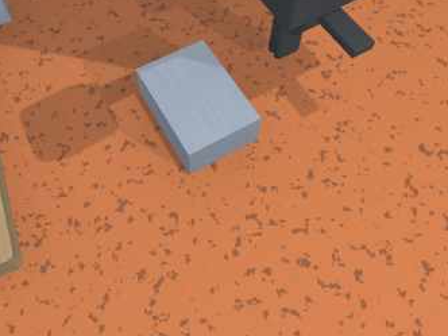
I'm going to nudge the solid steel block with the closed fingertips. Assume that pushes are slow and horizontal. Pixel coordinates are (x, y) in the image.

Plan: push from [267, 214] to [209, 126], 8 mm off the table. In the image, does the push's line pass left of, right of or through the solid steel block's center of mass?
Through it

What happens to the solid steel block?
It slides along with almost no turn.
